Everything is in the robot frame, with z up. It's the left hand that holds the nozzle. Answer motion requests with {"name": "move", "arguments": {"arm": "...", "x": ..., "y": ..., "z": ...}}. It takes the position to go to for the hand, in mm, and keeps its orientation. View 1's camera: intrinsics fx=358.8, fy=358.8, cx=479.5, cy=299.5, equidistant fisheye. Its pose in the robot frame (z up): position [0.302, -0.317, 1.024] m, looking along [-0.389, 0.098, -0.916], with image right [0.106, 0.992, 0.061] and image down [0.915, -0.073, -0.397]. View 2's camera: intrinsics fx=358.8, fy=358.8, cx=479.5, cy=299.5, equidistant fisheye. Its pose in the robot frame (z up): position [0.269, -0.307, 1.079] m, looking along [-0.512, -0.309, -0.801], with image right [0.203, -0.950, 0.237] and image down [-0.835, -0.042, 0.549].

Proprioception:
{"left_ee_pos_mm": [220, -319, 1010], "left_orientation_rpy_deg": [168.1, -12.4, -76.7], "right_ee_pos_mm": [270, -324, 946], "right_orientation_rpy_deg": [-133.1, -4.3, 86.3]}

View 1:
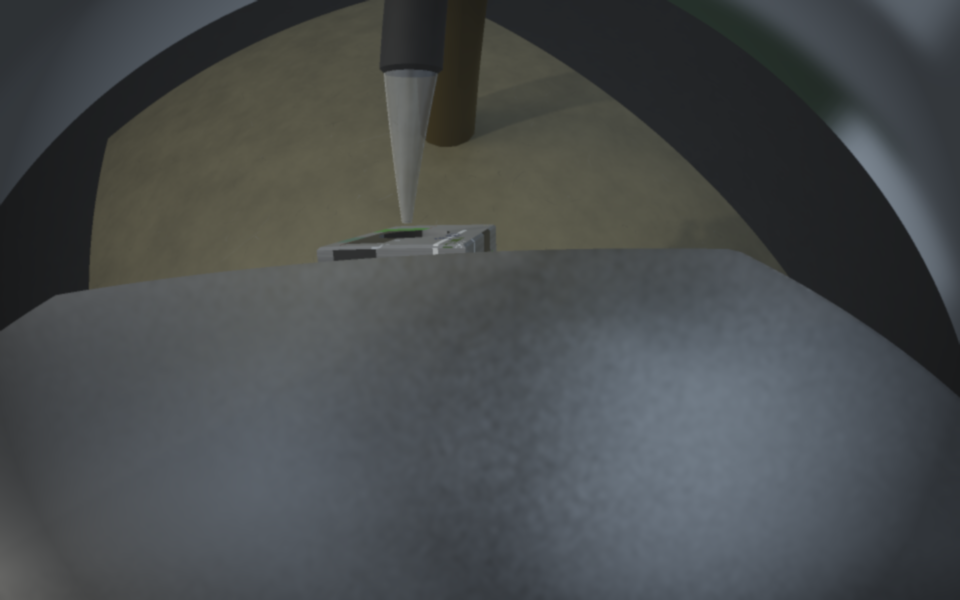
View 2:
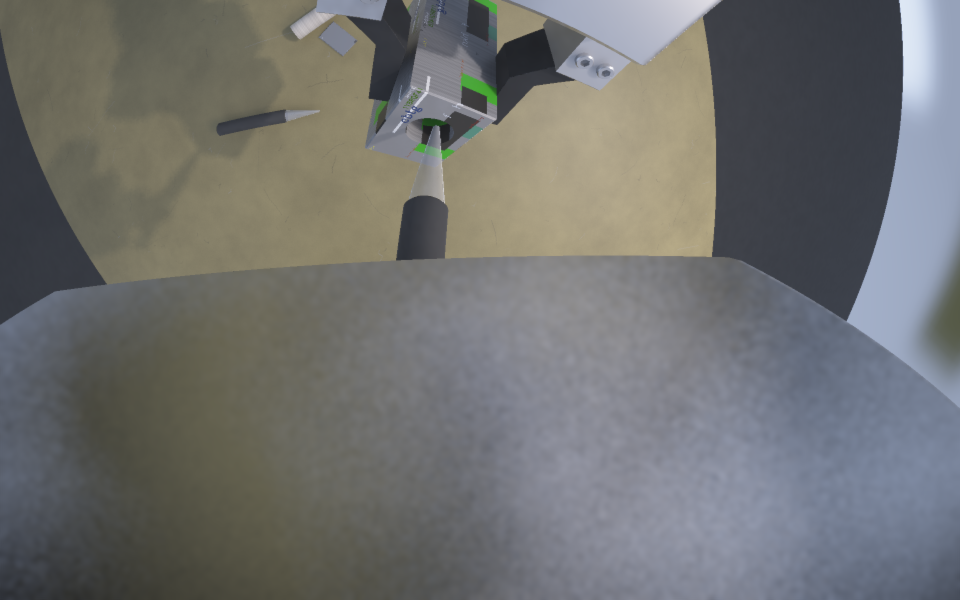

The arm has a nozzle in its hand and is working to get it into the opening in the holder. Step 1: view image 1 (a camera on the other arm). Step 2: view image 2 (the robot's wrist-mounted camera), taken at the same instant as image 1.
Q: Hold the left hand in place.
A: {"name": "move", "arguments": {"arm": "left", "x": 220, "y": -319, "z": 1010}}
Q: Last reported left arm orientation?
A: [168.1, -12.4, -76.7]
